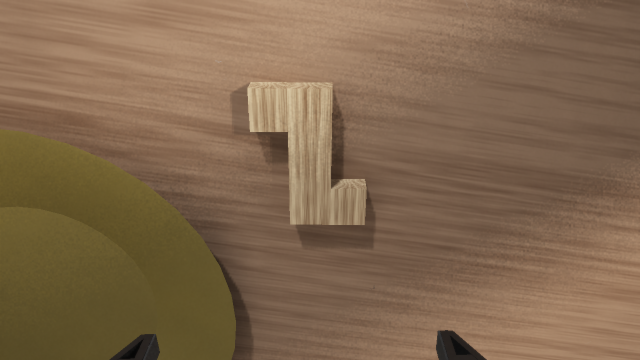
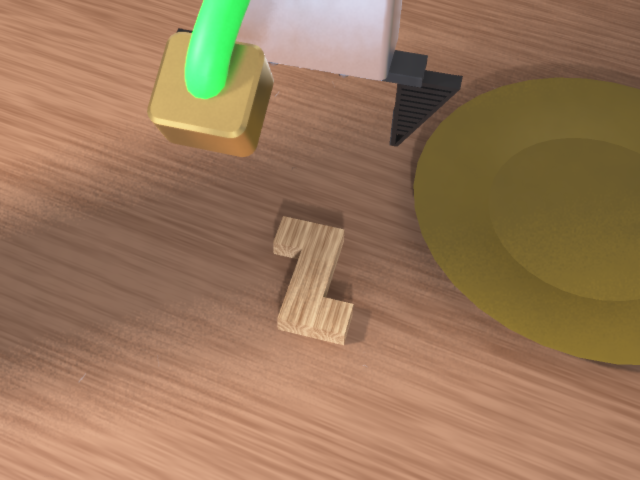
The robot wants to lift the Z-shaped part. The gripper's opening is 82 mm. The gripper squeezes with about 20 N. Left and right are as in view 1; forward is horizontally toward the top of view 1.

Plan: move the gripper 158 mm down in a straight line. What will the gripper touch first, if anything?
The table
